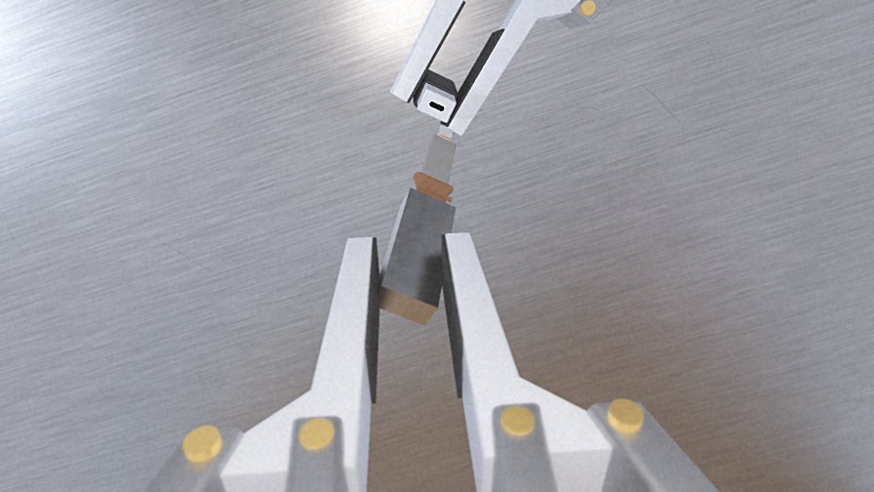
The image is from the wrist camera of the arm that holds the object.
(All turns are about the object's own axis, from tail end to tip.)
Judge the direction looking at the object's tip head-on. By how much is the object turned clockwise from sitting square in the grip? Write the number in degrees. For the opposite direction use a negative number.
-23.4
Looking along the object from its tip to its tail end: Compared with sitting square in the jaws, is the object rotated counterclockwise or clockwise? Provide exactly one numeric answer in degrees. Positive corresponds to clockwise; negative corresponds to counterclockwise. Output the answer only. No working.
-23.4
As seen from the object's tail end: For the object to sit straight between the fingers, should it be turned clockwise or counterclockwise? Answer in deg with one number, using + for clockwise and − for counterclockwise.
-23.4
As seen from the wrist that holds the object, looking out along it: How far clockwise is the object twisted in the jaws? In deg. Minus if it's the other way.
23.4
